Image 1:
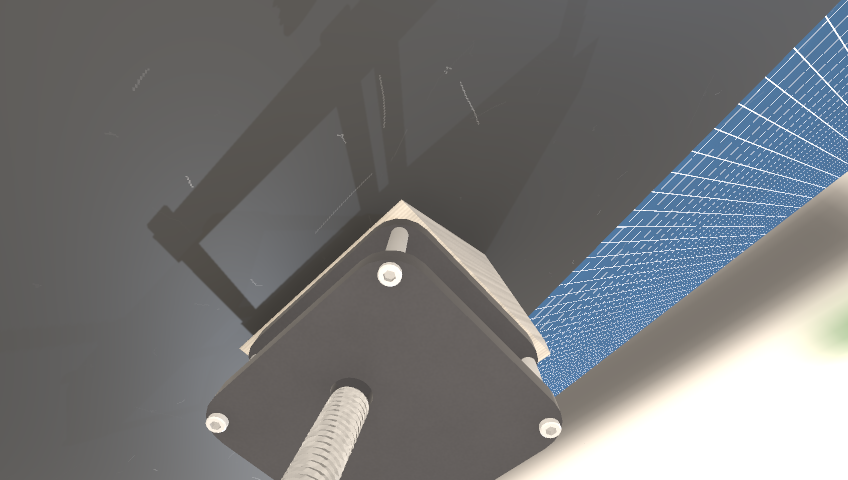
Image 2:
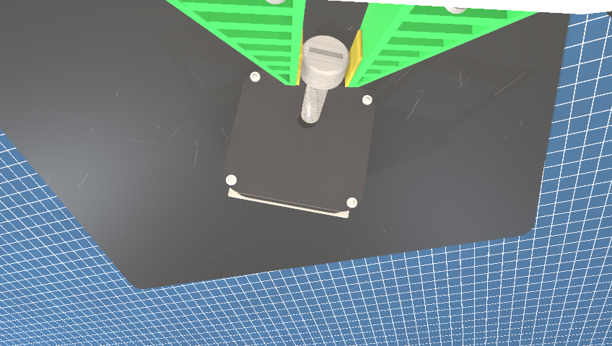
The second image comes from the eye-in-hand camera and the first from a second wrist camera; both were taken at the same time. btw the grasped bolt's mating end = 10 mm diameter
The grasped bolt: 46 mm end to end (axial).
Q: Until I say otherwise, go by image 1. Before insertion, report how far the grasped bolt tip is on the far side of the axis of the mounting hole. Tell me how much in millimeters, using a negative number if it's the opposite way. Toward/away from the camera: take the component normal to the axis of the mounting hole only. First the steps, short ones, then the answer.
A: Image 1: leading end at [349, 403], mounting hole at [351, 395]
Image 2: leading end at [310, 115], mounting hole at [307, 118]
Let g be the gap along the axis, d the offset away from image 1's camera, and s the offset to the right in image 1
s ≈ 0.2 mm
In image 1 it looks 1.9 mm out along the axis: 0.68 g + 0.73 d = 1.9
In image 2 it looks 2.0 mm out along the axis: 0.36 g - 0.52 d - 0.77 s = 2.0
Solving: g = 4.2 mm, d = -1.3 mm
Final answer: -1.3

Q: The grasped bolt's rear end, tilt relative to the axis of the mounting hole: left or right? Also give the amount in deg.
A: Left, 8 degrees

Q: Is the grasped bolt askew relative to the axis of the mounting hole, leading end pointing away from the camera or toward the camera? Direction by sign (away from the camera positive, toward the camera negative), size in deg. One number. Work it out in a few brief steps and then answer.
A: If it were straight, the grasped bolt would be seen about 44° from end-on
It's seen about 39° from end-on
Its rear end leans 44 - 39 = 5° toward the camera, so its leading end points away from the camera
Final answer: 5

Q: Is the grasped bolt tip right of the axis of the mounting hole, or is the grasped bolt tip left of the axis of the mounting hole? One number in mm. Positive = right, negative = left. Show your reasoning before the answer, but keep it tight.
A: Leading end at [349, 403], mounting hole at [351, 395]
Gap along the axis ≈ 4.1 mm
Pushed straight in, it lands at [353, 391]
Its miss has a component of 0.6 px right
Scale that way ≈ 3.98 px/mm
Offset = 0.6 / 3.98 = 0.2 mm
Final answer: 0.2
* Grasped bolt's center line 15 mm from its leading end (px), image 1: [326, 449]
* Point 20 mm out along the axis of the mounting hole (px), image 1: [332, 465]
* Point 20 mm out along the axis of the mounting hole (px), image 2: [310, 103]
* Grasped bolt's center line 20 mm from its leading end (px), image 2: [315, 93]
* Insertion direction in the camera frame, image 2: [-0.08, 0.17, 0.98]
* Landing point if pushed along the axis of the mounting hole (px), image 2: [309, 118]
